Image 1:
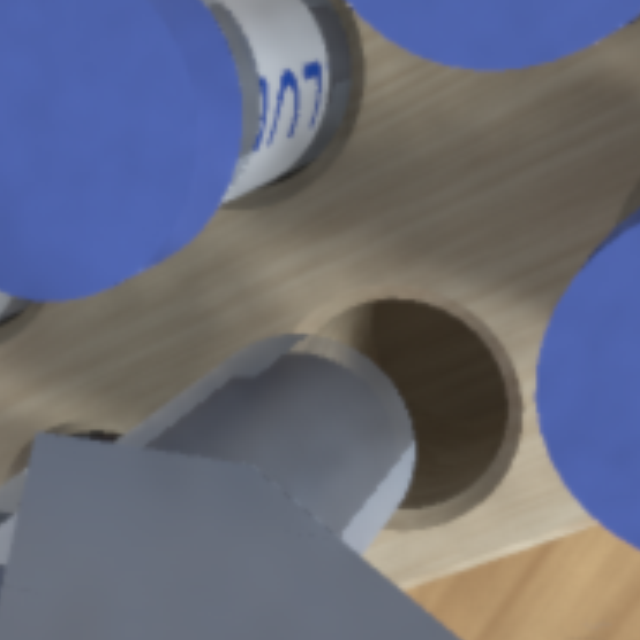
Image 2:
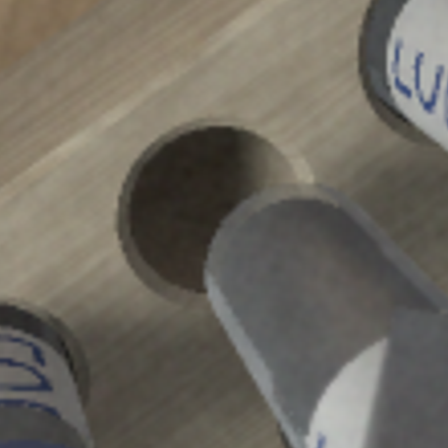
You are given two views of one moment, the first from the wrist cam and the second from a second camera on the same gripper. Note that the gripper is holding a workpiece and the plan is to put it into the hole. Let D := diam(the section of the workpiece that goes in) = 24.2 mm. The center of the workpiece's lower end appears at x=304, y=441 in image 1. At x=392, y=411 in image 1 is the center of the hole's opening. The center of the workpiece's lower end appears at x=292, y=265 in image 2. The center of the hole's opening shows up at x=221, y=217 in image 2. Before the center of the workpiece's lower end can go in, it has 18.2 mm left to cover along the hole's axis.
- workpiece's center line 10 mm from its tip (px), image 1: x=276, y=470
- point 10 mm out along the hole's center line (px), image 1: x=371, y=435
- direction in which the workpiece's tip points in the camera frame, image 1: [0.40, -0.35, 0.85]
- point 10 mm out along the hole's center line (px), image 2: x=238, y=242
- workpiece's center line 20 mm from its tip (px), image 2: x=339, y=327
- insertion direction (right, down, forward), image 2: [-0.39, -0.47, 0.79]
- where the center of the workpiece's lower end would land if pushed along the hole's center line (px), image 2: x=256, y=218
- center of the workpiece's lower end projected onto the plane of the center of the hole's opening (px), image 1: x=348, y=397
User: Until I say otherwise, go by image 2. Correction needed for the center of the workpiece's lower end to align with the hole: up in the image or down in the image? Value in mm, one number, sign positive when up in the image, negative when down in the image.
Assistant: 1.1
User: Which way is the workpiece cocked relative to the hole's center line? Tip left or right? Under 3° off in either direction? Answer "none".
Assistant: none
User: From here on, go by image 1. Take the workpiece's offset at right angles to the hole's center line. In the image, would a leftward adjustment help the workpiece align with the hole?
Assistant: No
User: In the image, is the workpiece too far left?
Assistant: Yes
